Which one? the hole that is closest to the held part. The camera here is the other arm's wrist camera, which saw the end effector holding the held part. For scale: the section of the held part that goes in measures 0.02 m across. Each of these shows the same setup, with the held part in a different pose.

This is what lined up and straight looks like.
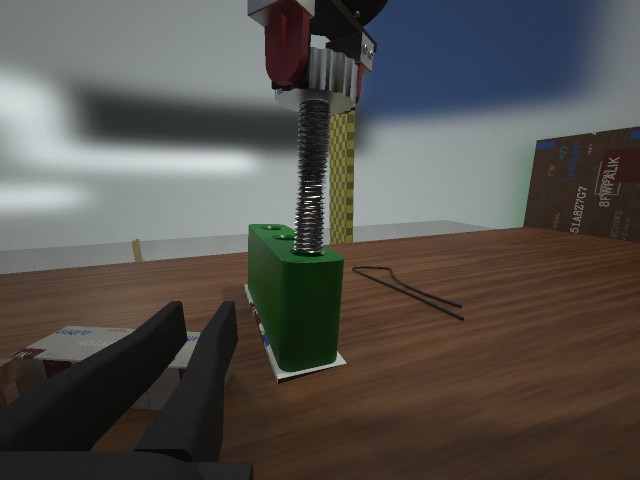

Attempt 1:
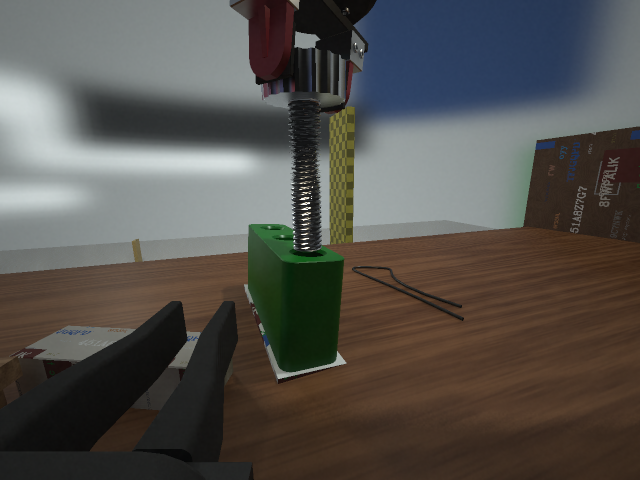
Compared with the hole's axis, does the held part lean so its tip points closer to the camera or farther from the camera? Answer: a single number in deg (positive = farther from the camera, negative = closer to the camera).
+6
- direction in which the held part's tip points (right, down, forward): [0.01, 0.96, 0.29]
